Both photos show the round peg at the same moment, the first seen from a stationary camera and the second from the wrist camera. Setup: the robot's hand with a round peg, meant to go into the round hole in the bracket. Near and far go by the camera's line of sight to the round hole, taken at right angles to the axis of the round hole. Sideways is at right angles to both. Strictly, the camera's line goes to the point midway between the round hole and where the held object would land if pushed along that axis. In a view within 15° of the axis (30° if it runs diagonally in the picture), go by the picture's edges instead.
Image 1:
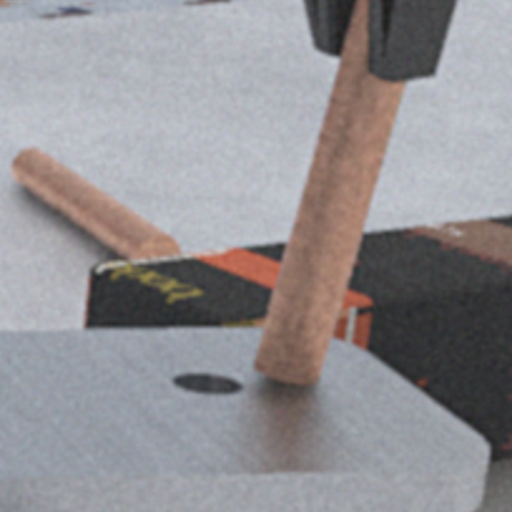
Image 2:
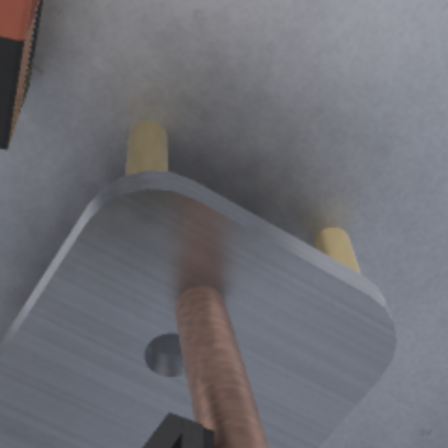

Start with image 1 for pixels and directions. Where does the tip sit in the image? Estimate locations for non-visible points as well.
[285, 374]
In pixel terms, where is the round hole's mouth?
[207, 384]
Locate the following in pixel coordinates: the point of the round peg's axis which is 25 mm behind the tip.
[362, 110]
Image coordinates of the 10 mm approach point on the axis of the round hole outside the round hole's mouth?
[220, 279]
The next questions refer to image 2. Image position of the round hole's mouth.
[171, 355]
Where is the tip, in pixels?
[200, 309]
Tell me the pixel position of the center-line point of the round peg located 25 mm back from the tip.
[228, 426]
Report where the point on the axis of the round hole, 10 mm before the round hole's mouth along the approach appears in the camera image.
[171, 409]
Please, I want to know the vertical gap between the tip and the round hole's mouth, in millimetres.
0.6 mm
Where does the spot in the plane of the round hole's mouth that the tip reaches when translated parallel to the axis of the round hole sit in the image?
[200, 306]
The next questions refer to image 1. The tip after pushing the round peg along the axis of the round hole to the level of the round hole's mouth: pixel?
[284, 380]
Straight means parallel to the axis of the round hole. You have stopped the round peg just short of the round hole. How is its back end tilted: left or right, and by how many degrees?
Right, 8°
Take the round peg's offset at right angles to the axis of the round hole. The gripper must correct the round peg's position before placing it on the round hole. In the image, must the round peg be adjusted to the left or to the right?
To the left
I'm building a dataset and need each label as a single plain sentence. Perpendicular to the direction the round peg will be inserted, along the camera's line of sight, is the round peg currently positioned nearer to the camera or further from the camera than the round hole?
It is positioned further from the camera.
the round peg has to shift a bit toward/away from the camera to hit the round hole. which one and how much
toward, 3.6 mm
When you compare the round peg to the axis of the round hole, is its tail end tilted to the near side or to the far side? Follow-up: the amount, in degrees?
far side, 4°
